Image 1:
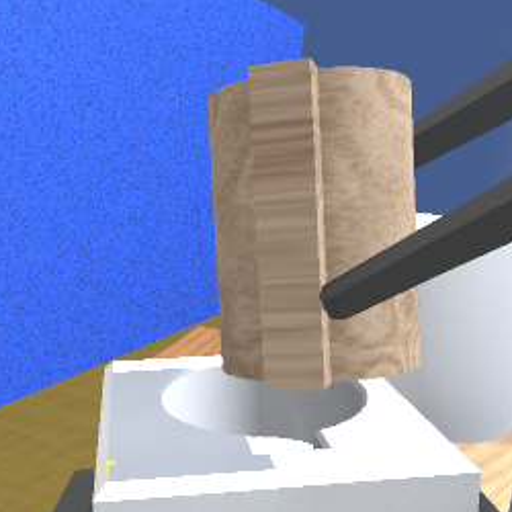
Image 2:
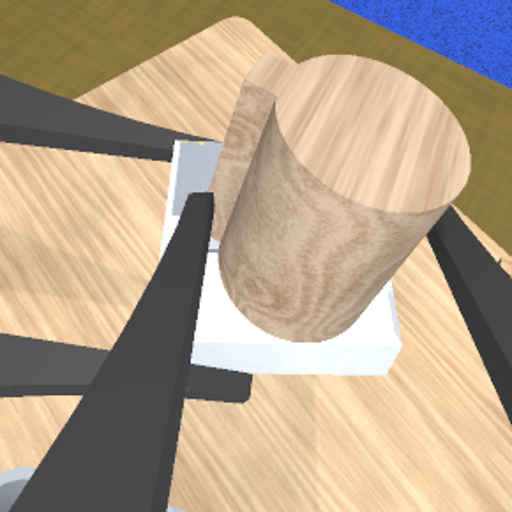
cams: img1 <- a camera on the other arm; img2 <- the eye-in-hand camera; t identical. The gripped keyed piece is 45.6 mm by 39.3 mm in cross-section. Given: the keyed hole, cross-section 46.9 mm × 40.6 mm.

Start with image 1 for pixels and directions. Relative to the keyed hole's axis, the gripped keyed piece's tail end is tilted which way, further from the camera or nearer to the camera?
Further

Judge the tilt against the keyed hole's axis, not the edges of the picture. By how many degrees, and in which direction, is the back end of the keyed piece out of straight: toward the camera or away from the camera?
10°, away from the camera

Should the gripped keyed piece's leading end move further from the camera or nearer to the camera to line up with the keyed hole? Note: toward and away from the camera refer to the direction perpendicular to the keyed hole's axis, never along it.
Nearer

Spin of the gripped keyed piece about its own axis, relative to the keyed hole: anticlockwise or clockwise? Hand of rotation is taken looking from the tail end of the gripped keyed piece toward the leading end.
Clockwise
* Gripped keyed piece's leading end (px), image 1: (319, 364)
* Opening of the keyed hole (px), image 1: (261, 390)
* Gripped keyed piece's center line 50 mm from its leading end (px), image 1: (307, 114)
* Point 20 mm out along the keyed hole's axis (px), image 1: (260, 295)
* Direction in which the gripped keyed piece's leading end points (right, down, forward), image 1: [0.06, 1.00, 0.07]
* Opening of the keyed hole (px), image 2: (292, 232)
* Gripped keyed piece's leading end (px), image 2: (294, 263)
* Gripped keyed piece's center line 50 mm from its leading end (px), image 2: (367, 136)
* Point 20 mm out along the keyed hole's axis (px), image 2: (300, 189)
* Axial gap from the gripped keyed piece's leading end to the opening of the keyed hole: 5.0 mm
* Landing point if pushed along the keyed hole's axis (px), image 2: (292, 273)
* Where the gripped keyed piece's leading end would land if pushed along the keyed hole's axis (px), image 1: (318, 387)

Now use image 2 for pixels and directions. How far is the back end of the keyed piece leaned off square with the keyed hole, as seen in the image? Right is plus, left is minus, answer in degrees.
10°

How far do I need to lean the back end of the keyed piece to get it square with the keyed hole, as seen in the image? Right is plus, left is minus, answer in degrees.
-10°
